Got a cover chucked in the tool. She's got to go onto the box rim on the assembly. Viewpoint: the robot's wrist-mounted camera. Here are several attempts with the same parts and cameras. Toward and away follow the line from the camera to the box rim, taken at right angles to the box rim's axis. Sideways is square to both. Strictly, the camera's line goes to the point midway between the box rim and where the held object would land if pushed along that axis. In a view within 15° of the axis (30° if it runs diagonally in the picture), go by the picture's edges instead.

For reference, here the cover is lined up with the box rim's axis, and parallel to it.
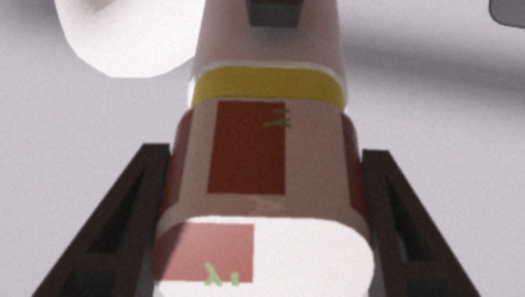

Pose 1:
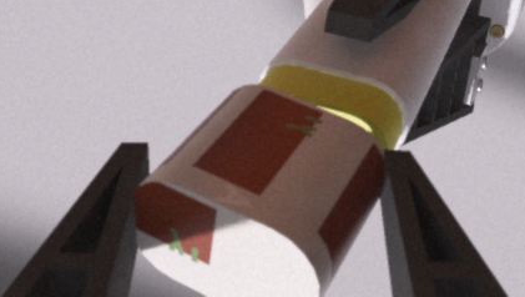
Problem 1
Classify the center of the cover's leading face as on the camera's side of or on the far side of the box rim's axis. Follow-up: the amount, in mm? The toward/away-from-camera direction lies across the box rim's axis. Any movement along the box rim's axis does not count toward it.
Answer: Camera's side, 1.9 mm
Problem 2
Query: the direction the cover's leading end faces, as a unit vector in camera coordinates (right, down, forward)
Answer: [0.42, -0.39, 0.81]

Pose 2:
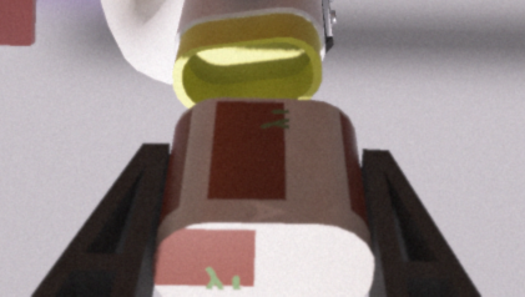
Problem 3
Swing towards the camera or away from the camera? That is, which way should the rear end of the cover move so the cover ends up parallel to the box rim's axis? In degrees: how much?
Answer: Towards, 1.9°
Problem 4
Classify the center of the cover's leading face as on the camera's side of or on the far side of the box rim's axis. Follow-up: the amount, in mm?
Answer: Far side, 3.3 mm
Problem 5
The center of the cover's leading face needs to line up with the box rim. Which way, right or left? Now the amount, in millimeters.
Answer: Left, 4.0 mm
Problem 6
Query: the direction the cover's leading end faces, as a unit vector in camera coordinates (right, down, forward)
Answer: [-0.02, -0.49, 0.87]

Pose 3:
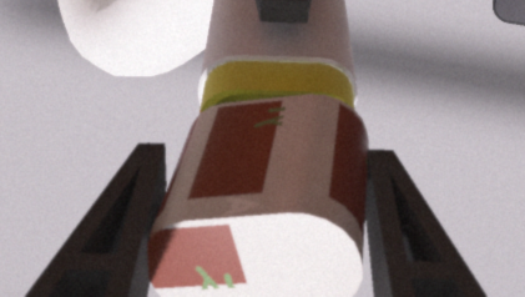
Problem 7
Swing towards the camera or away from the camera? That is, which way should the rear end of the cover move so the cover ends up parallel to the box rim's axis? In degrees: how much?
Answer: Towards, 0.2°
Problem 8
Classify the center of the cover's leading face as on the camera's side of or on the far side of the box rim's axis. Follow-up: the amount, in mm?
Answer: 0.0 mm
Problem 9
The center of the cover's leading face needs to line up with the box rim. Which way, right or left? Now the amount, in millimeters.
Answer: Left, 0.1 mm
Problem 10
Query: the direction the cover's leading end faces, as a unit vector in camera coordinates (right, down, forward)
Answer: [0.11, -0.45, 0.88]

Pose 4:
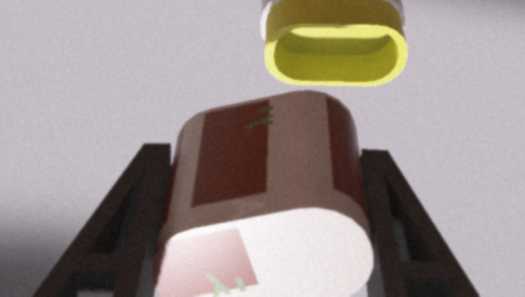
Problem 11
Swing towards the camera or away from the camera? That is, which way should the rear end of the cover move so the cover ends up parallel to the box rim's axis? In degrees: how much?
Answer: Away, 7.5°
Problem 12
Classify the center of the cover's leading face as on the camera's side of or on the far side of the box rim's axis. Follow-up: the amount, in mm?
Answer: Camera's side, 1.0 mm
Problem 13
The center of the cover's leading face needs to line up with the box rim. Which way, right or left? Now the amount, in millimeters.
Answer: Right, 14.2 mm
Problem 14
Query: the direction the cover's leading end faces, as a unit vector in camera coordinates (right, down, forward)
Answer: [-0.01, -0.46, 0.89]

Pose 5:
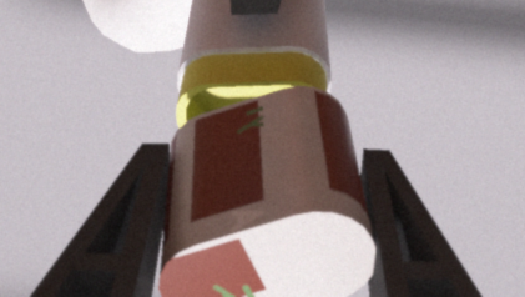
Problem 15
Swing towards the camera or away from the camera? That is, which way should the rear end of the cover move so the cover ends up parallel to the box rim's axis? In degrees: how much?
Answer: 0.0°
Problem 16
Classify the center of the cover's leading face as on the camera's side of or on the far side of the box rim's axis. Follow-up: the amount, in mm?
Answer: Camera's side, 2.7 mm
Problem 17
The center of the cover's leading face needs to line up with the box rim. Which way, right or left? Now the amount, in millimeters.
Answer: Left, 1.6 mm
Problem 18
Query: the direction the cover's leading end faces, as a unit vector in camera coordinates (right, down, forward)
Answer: [-0.07, -0.50, 0.86]
